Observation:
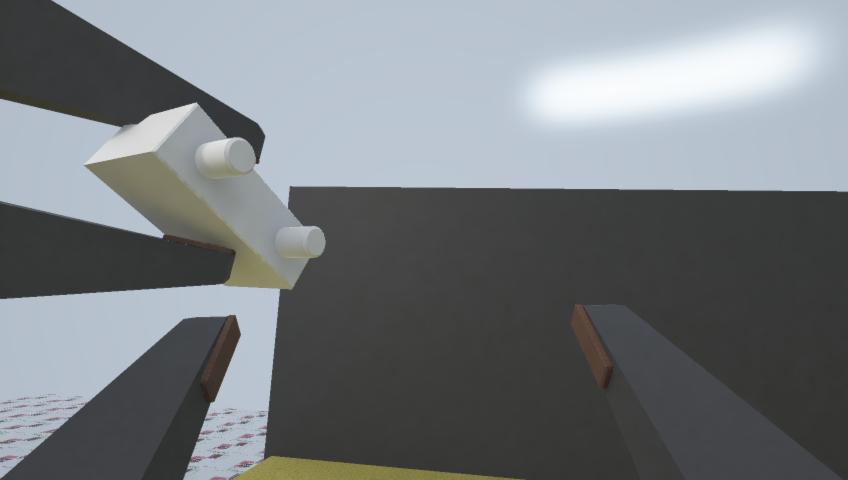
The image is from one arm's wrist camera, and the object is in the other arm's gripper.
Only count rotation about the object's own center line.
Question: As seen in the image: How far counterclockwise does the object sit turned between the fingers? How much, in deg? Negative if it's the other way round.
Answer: -29
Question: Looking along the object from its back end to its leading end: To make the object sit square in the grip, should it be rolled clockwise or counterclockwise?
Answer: clockwise
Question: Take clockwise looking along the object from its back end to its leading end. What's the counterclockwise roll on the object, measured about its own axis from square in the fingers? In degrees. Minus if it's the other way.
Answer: +29
